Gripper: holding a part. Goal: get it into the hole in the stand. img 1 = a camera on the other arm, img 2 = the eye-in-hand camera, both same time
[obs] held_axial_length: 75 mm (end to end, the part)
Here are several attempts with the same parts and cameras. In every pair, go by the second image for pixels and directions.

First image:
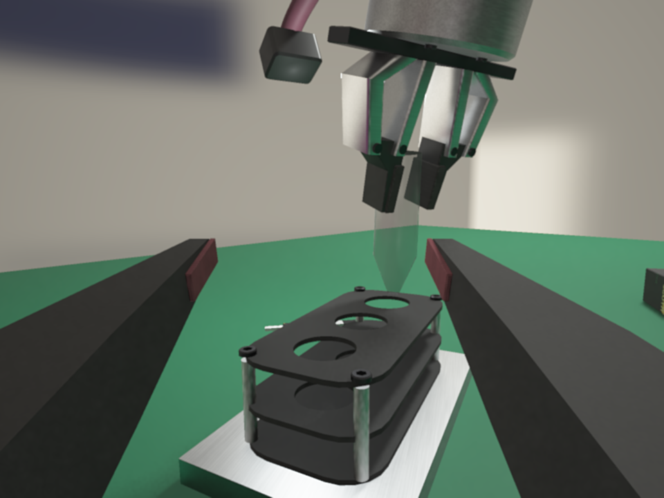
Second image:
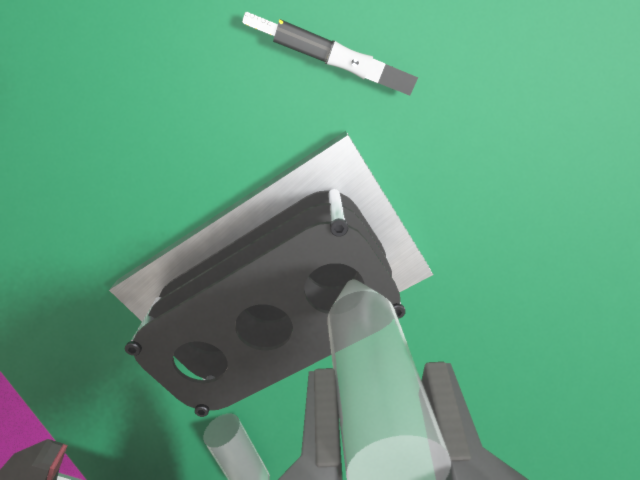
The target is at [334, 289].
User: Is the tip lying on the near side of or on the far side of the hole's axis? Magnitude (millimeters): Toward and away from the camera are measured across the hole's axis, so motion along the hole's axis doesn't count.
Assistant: Near side, 2.5 mm
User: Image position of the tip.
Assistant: [353, 286]
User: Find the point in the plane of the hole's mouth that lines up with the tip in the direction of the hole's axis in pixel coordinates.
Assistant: [352, 282]
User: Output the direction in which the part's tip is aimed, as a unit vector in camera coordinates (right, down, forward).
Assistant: [-0.04, -0.44, 0.90]
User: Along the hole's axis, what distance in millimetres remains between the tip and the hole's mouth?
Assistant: 2.8 mm

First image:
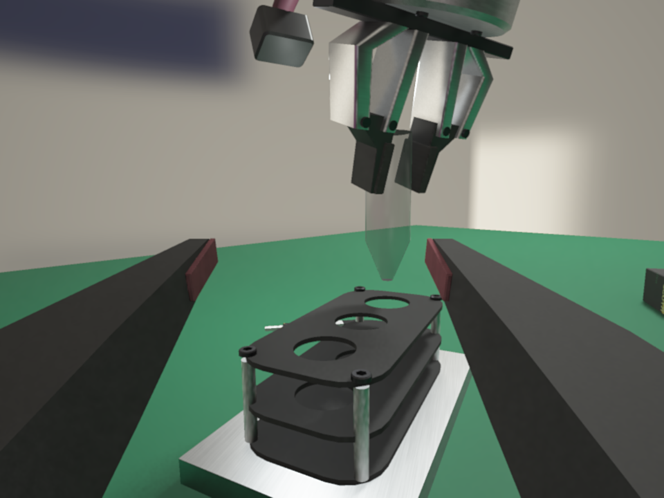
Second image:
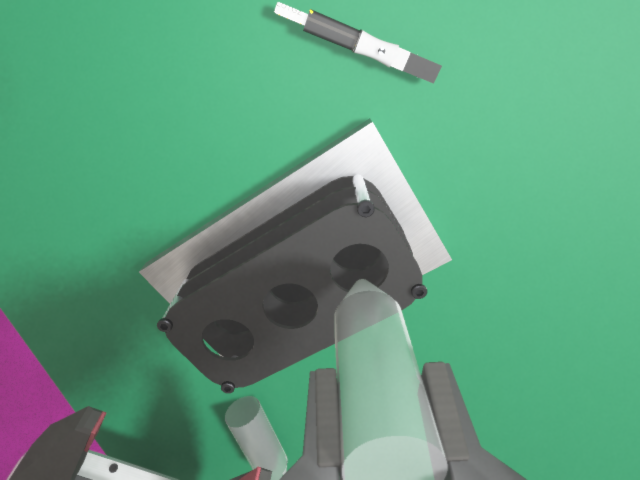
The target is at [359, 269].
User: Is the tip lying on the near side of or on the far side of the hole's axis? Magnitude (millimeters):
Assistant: 0.0 mm
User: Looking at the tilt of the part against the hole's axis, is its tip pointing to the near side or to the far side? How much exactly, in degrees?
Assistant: 0°
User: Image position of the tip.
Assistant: [362, 285]
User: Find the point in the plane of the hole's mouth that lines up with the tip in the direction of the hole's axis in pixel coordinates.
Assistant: [359, 269]
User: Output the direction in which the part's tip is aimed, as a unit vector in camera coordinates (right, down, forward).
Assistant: [0.01, -0.45, 0.89]
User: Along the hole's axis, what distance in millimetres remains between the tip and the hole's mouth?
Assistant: 11.9 mm

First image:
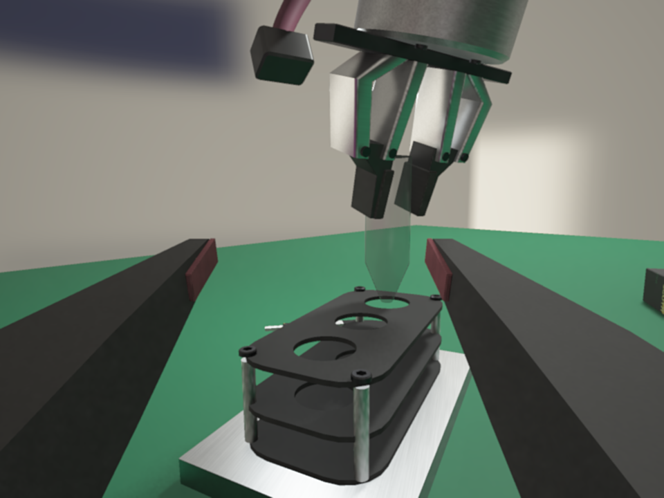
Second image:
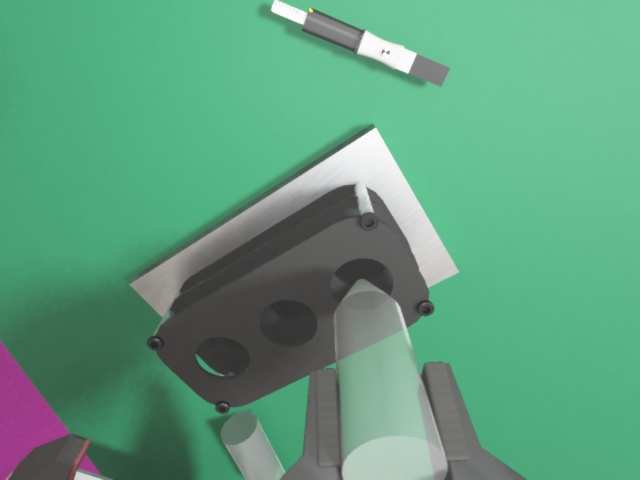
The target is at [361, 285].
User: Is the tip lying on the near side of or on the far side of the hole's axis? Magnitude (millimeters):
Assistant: Near side, 0.1 mm
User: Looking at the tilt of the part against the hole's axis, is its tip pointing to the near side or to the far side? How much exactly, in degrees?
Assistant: 0°
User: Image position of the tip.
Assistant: [361, 285]
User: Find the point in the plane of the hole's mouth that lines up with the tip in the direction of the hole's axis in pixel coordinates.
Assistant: [361, 285]
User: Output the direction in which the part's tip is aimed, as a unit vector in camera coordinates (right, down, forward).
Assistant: [0.01, -0.45, 0.90]
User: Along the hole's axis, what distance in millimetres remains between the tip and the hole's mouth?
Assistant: 0.2 mm

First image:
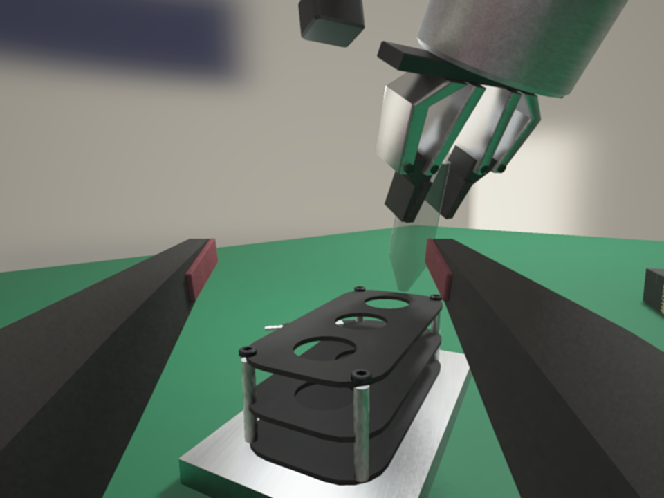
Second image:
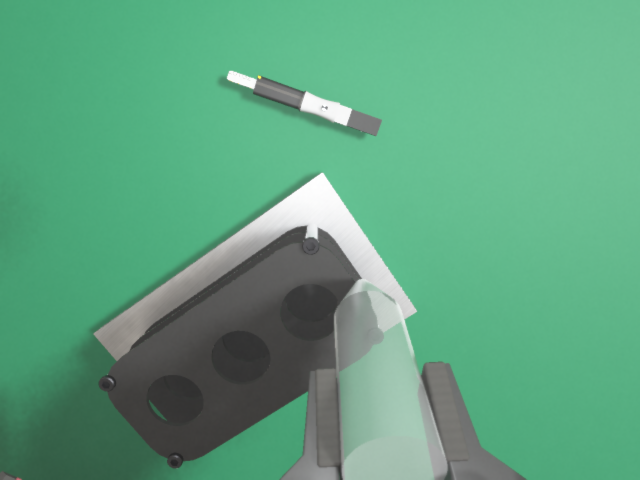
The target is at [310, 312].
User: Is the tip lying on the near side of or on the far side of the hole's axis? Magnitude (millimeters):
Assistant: Near side, 9.5 mm
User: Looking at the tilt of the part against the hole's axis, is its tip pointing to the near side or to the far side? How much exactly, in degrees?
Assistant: Near side, 14°
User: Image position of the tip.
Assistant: [362, 285]
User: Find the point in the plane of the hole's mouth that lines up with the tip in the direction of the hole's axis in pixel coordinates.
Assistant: [361, 284]
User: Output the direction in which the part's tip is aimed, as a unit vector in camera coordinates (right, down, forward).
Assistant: [0.01, -0.45, 0.89]
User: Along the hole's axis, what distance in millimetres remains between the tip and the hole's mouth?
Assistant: 1.3 mm

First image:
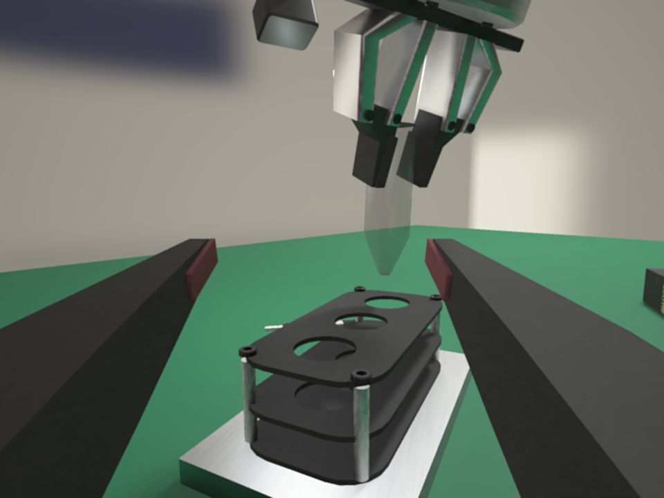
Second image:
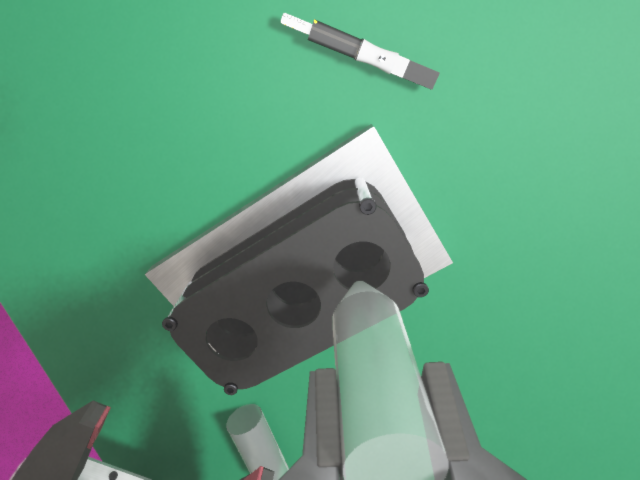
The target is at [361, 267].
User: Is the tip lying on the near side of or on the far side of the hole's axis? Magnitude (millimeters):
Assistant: Far side, 0.2 mm
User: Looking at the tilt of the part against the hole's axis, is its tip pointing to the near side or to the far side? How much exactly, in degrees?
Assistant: Near side, 2°
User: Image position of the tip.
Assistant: [359, 287]
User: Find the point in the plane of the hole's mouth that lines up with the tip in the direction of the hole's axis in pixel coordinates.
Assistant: [356, 268]
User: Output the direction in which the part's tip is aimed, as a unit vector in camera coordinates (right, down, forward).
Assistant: [0.00, -0.43, 0.90]
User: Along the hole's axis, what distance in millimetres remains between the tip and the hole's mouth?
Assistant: 15.3 mm

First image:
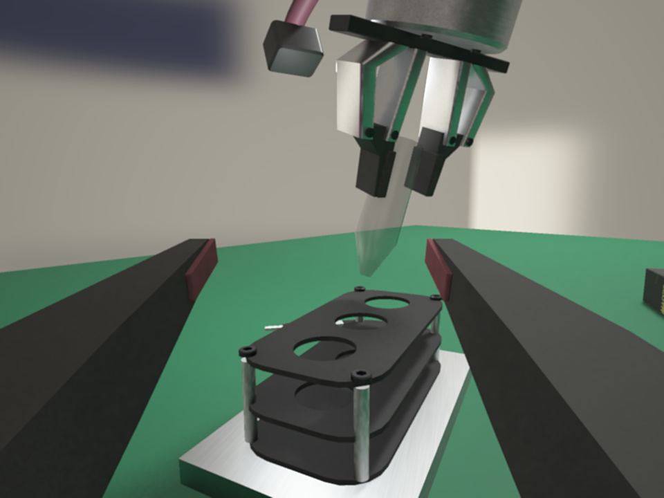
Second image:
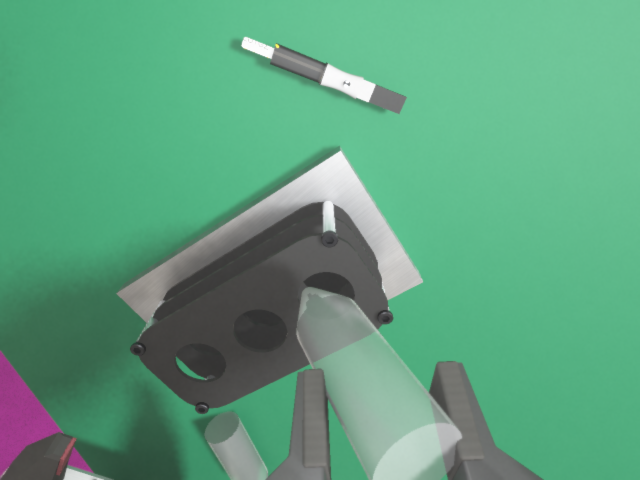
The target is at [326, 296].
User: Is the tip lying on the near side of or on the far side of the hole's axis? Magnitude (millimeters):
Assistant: Near side, 10.3 mm
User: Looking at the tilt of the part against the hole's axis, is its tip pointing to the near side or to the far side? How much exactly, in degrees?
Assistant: Far side, 2°
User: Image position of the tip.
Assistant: [308, 293]
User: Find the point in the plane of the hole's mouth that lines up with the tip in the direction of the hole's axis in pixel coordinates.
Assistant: [309, 275]
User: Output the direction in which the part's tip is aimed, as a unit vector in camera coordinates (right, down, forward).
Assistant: [-0.34, -0.39, 0.86]
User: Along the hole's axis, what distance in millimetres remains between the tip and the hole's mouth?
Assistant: 13.0 mm
